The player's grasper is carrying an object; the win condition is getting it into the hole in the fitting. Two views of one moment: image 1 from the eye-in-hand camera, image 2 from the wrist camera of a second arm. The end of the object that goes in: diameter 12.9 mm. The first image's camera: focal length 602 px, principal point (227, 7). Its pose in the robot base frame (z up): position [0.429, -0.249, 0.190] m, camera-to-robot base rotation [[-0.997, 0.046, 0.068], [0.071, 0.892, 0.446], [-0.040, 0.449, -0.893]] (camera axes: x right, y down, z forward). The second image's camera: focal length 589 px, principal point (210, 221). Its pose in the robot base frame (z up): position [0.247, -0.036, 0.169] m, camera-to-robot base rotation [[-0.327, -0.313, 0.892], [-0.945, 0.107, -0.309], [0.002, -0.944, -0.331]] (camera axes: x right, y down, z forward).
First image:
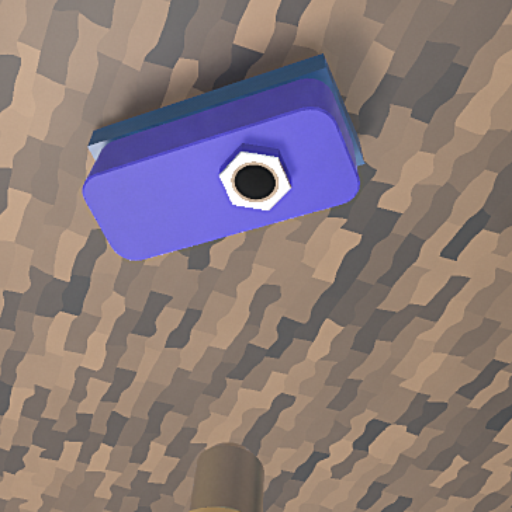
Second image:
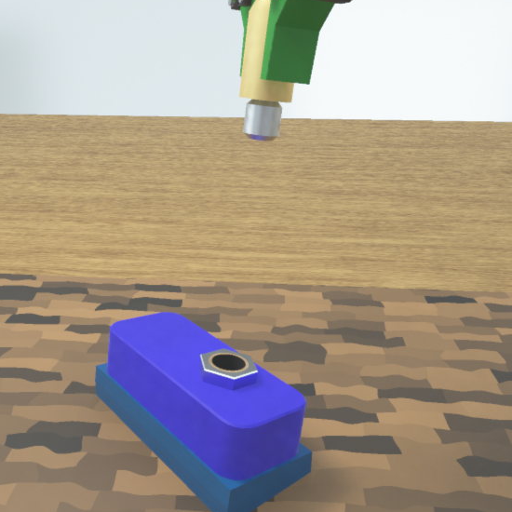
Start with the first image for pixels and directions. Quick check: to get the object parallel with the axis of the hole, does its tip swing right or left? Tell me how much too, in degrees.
Left, 1°
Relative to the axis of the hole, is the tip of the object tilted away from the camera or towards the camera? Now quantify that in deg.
0°
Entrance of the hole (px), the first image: (254, 182)
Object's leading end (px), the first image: (231, 459)
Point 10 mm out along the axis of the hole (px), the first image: (253, 201)
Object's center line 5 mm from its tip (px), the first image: (228, 487)
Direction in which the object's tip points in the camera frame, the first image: [0.10, -0.33, 0.94]
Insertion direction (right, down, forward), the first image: [0.09, -0.33, 0.94]
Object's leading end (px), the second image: (260, 139)
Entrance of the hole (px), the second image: (228, 362)
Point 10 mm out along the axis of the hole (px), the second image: (231, 339)
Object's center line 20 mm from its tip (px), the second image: (267, 82)
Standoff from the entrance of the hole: 0.0888 m
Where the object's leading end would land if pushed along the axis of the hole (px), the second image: (230, 362)
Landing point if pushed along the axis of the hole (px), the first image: (255, 180)
